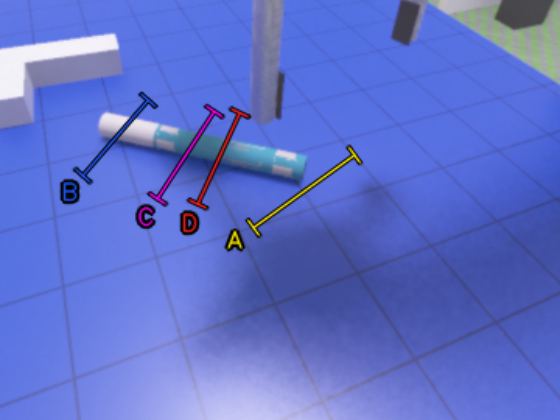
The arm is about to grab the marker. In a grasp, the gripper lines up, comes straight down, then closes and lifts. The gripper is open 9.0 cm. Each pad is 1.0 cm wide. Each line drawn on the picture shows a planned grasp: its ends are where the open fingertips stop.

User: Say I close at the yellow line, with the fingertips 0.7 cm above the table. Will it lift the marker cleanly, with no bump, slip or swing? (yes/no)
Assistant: no
